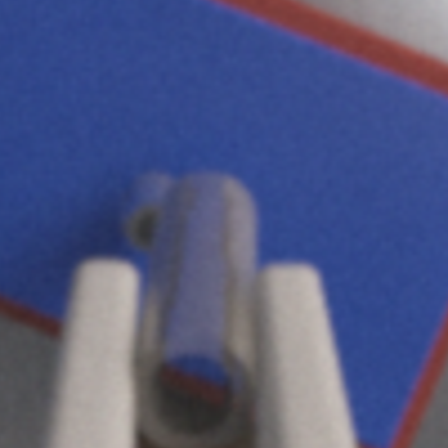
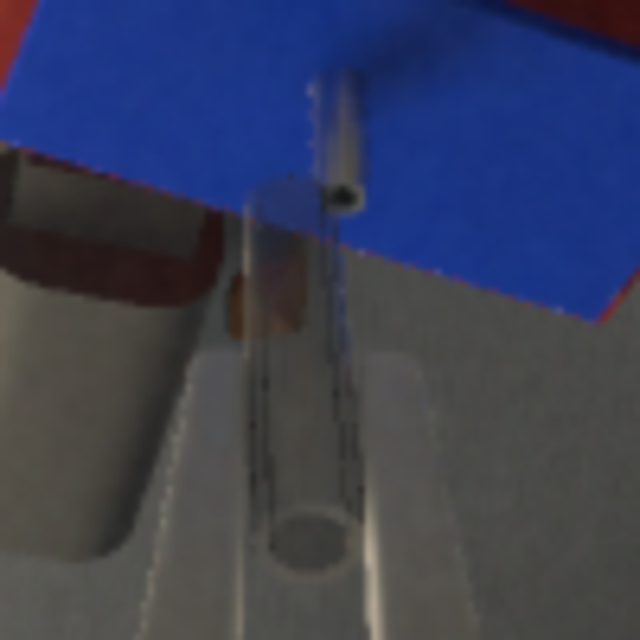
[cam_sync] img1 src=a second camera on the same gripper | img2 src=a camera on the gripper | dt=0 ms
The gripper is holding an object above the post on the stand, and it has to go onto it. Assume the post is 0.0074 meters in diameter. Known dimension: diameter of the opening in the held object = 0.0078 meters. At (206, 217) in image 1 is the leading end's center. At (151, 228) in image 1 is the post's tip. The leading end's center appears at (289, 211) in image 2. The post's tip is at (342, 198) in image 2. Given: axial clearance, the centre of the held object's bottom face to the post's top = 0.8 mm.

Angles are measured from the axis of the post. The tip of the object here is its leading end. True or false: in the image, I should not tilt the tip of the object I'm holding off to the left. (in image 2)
True

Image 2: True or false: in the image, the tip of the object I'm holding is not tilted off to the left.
False

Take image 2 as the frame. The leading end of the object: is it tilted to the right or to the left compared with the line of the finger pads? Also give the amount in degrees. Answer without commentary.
2° left

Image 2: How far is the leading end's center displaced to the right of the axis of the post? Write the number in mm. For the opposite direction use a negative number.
-6.3

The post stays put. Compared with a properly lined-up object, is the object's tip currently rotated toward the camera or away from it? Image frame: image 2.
The tip is rotated 8° away from the camera.

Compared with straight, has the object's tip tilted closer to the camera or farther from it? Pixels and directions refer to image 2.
Farther from the camera.

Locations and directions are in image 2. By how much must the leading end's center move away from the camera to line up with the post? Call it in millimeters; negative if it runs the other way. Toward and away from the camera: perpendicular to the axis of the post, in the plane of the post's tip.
-1.3

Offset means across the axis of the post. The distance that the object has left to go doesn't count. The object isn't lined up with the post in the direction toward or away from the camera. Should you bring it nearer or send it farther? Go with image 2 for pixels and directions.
Nearer
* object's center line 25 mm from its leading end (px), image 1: (200, 287)
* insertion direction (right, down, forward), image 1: [0.01, -0.06, 1.00]
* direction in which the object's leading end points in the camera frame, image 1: [0.06, -0.19, 0.98]
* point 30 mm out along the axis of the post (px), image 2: (345, 387)
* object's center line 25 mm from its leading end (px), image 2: (297, 344)
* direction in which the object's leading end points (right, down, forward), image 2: [-0.02, -0.55, 0.84]
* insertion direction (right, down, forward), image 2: [0.02, -0.66, 0.75]
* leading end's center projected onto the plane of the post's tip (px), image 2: (289, 206)
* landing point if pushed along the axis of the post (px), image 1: (206, 216)

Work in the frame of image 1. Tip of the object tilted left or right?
Right

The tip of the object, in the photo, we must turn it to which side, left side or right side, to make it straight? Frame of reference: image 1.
left
